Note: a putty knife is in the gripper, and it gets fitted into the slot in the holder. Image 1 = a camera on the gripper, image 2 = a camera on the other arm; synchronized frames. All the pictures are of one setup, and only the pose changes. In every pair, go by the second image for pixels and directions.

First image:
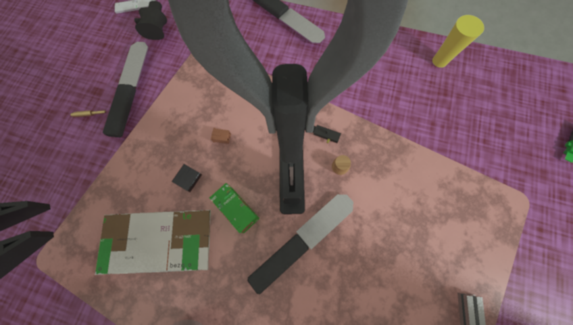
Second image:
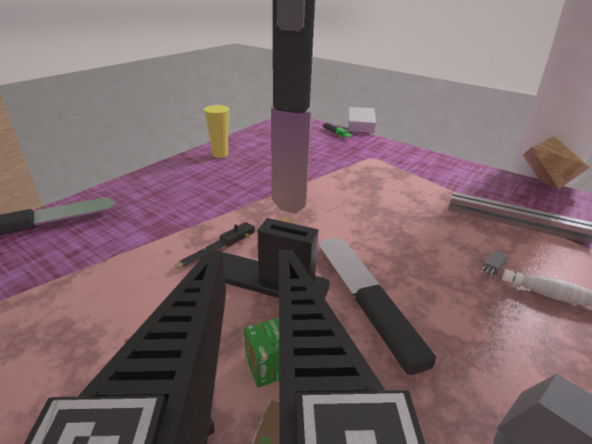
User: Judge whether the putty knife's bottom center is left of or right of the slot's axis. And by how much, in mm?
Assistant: 0.0 mm
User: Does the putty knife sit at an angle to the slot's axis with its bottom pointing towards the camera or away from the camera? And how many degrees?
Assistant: 0 deg
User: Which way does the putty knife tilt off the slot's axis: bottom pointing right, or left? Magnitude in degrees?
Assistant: 0 deg
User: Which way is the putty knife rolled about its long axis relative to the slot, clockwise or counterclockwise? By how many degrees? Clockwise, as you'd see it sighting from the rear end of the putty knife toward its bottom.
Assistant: 0 deg
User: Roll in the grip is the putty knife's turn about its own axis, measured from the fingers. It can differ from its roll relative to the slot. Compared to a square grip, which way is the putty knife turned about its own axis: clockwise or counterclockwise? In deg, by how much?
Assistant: 0 deg
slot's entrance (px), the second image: [288, 229]
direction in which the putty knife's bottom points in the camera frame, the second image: [-0.02, 0.83, 0.55]

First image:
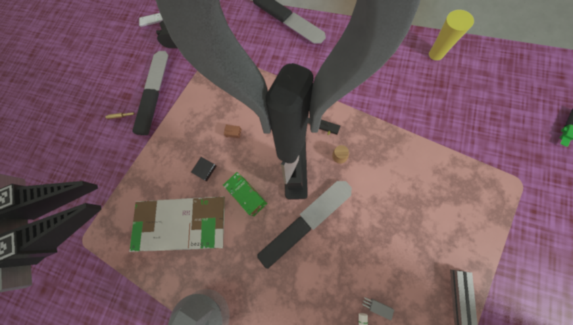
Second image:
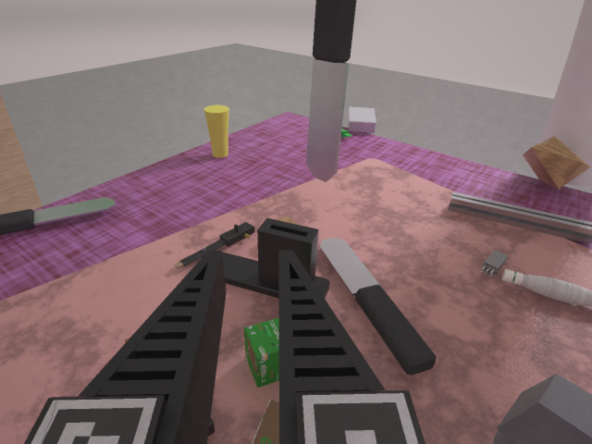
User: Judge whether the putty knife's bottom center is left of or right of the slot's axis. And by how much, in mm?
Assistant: 19.9 mm right
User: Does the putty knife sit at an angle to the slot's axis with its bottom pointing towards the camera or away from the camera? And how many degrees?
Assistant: 4 deg towards
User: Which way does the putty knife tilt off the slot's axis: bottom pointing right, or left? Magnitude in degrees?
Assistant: 1 deg left
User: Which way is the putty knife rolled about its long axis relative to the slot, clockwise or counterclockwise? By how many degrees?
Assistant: 27 deg clockwise
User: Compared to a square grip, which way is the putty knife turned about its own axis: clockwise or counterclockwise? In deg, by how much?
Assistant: 27 deg clockwise
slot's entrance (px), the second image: [288, 229]
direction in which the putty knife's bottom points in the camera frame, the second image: [-0.04, 0.87, 0.49]

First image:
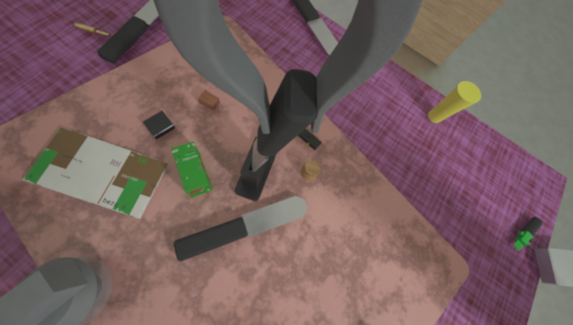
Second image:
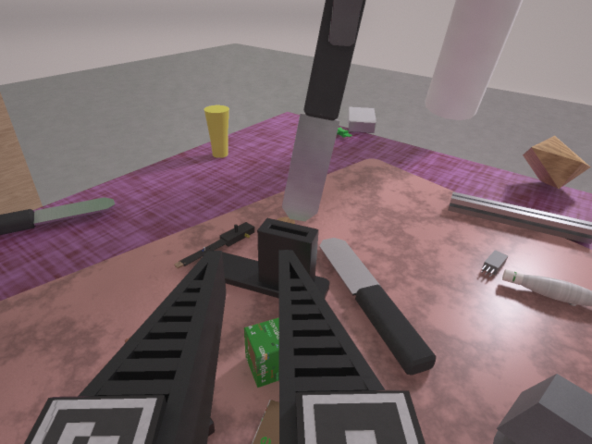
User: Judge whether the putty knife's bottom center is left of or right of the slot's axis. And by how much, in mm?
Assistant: 6.3 mm right
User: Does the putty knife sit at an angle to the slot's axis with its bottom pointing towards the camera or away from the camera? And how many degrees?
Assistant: 8 deg towards
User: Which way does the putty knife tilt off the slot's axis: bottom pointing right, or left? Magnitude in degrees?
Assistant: 9 deg left
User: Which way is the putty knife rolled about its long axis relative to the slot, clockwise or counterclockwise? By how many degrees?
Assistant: 20 deg counterclockwise
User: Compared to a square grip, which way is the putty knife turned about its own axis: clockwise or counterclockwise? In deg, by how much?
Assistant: 2 deg clockwise
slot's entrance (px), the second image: [288, 229]
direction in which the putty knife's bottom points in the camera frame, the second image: [-0.18, 0.88, 0.43]

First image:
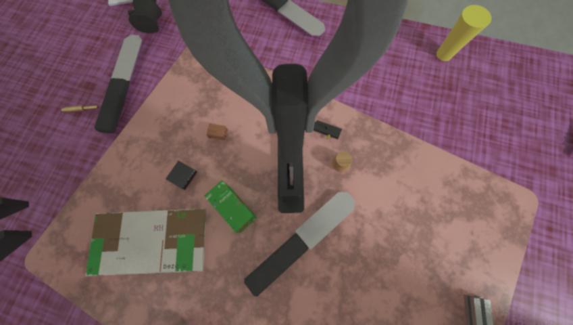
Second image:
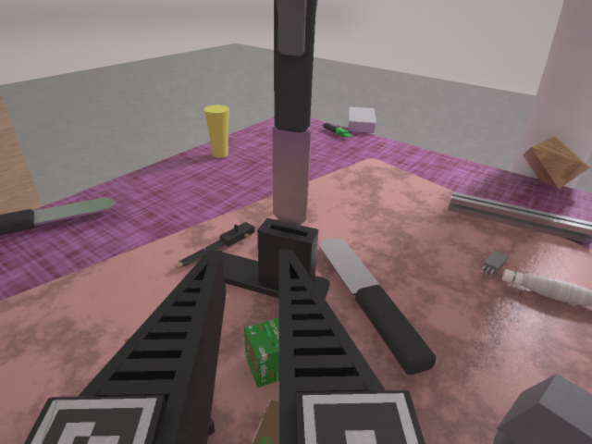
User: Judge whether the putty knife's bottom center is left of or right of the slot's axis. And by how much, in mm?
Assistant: 0.9 mm right
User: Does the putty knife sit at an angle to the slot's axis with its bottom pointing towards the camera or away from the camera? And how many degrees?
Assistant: 0 deg
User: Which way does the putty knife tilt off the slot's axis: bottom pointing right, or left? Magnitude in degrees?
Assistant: 0 deg
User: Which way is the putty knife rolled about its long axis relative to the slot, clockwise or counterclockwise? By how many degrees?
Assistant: 0 deg
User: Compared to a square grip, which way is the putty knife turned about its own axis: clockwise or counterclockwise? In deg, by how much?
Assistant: 0 deg
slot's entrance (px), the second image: [288, 229]
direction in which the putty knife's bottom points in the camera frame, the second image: [-0.02, 0.83, 0.55]

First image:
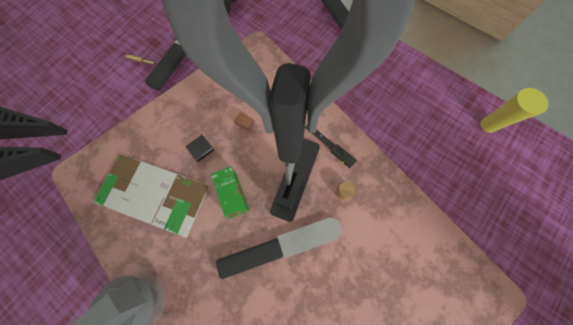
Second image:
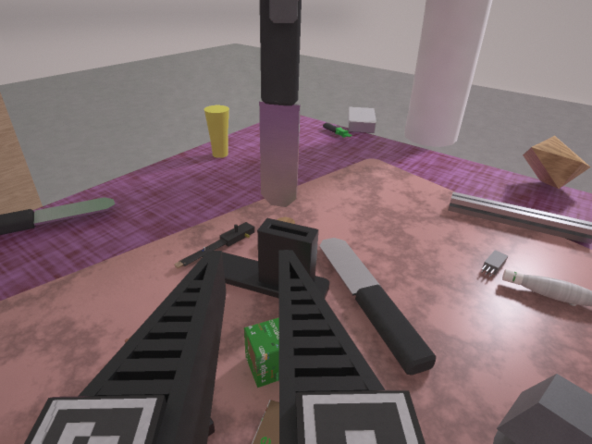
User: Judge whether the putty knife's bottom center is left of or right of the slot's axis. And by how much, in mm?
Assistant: 6.9 mm left
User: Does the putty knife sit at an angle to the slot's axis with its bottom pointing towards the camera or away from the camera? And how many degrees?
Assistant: 0 deg
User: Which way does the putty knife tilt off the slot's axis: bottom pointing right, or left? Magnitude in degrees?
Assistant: 0 deg
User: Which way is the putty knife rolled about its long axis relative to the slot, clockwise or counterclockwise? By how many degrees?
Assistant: 7 deg counterclockwise
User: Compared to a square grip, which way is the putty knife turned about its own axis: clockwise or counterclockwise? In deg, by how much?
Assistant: 15 deg clockwise
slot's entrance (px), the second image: [288, 229]
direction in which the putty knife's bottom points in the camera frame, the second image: [-0.02, 0.83, 0.55]

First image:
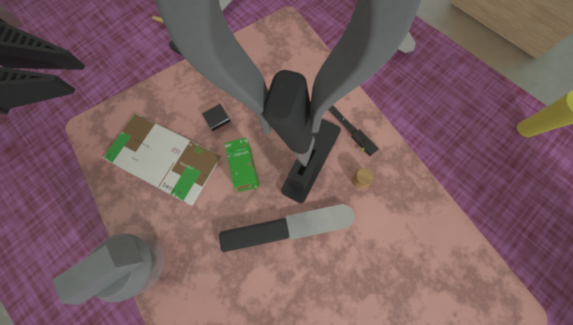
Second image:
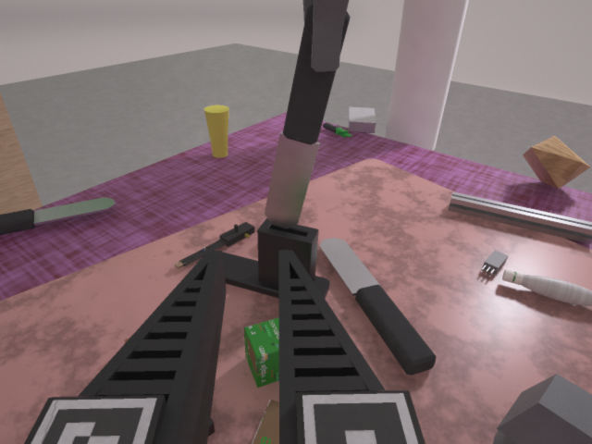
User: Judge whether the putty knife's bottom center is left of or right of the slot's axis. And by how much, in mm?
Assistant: 6.2 mm left
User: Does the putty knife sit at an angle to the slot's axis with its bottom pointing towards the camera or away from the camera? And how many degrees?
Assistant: 7 deg away
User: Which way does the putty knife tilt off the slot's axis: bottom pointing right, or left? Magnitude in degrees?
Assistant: 10 deg left
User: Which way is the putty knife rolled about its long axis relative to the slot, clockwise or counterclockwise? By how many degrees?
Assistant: 8 deg counterclockwise
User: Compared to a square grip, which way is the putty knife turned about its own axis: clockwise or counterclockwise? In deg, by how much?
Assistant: 20 deg clockwise
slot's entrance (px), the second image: [288, 229]
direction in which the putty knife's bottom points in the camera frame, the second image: [-0.19, 0.75, 0.63]
